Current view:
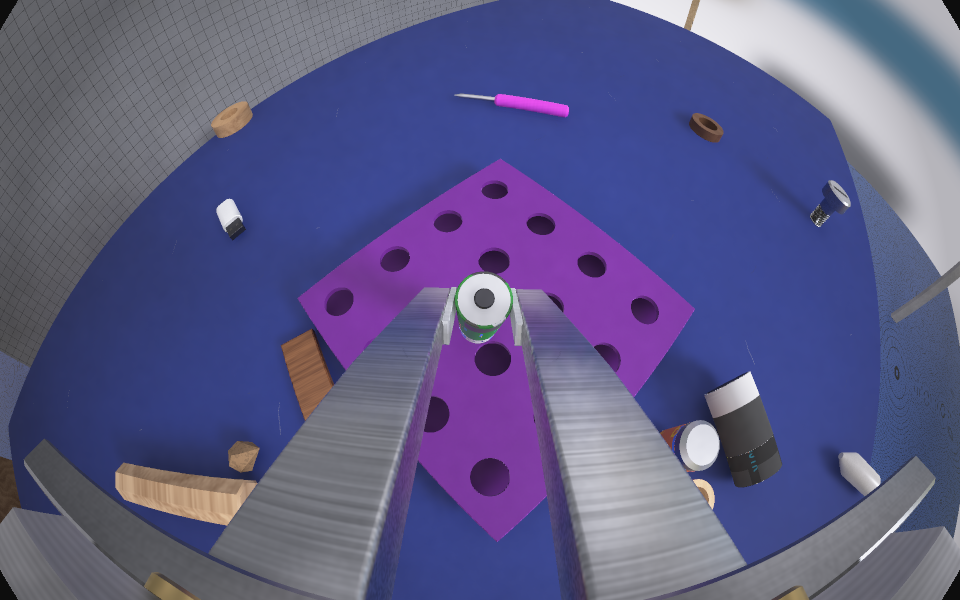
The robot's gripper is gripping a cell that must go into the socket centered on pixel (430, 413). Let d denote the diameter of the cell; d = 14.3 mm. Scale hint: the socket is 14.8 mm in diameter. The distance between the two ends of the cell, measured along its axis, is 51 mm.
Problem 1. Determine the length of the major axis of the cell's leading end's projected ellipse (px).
37
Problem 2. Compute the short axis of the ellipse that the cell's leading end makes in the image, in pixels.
36
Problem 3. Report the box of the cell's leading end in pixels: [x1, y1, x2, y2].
[459, 307, 496, 343]
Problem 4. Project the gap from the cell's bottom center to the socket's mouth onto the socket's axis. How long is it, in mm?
Can't tell exactly from nearly end-on: roughly 6 to 21 mm. A look from the side would help.
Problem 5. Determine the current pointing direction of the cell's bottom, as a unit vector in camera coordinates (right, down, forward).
[-0.04, 0.20, 0.98]
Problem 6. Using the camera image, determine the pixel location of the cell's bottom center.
(477, 325)
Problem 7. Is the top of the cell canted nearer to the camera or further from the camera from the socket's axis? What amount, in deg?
16° nearer
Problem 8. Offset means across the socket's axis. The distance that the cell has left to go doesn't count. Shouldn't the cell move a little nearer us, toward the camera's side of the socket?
Yes
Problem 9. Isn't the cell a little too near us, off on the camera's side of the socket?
No
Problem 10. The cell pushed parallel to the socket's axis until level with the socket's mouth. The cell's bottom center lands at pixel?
(478, 334)
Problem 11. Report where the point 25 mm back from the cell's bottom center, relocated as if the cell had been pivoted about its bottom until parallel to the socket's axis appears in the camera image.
(477, 294)
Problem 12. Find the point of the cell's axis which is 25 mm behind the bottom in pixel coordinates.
(480, 315)
